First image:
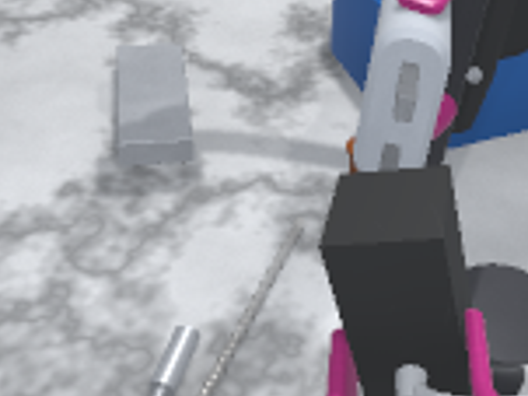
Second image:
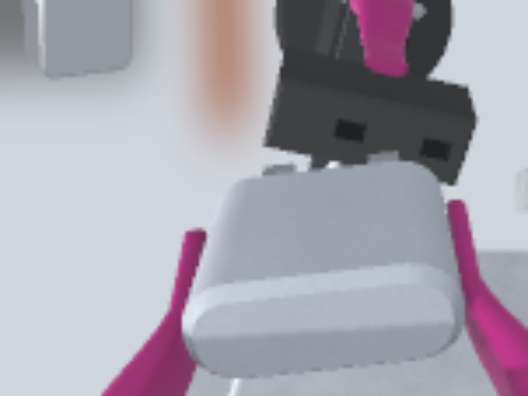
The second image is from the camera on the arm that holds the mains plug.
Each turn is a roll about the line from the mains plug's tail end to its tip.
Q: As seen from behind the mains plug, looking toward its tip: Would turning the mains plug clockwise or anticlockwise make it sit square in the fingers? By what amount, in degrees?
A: 0°

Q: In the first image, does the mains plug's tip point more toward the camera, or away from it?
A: Toward
